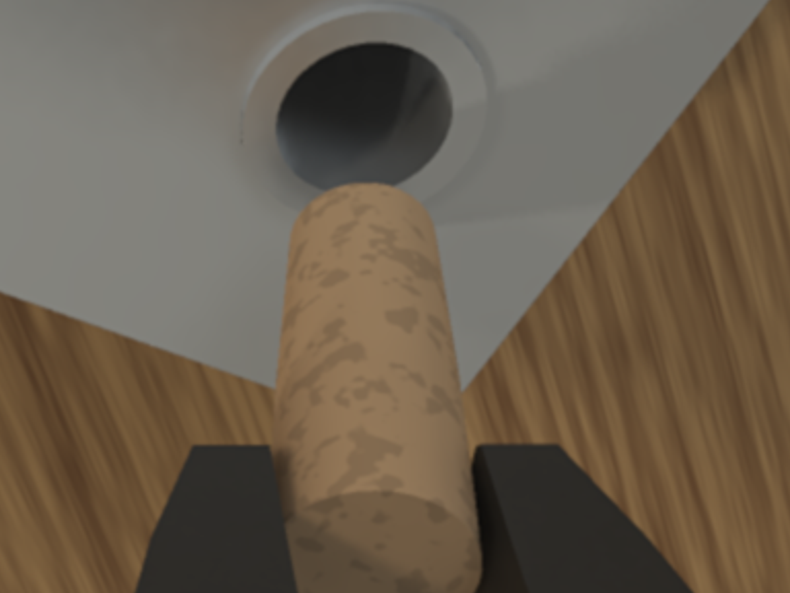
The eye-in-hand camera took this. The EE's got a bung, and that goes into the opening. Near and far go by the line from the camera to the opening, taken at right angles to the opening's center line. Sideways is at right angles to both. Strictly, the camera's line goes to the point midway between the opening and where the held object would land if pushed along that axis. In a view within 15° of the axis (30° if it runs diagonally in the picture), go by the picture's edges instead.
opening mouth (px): (363, 120)
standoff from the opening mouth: 8.1 mm
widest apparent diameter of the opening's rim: 181 px
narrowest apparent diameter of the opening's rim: 147 px
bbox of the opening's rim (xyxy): [276, 42, 452, 194]
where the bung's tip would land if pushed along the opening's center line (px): (348, 193)
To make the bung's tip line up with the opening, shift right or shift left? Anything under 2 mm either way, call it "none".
right
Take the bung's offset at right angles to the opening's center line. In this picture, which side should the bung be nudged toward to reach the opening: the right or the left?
It should be nudged toward the right.
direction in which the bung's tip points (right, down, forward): [0.14, -0.68, 0.72]
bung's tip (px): (362, 242)
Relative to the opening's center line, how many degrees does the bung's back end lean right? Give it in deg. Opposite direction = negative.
-7
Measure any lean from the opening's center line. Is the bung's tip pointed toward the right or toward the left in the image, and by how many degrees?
Toward the right, 7°
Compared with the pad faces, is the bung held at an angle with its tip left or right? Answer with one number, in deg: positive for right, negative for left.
7
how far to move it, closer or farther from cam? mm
closer, 7.2 mm
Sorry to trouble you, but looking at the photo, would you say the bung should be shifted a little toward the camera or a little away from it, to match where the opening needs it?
toward
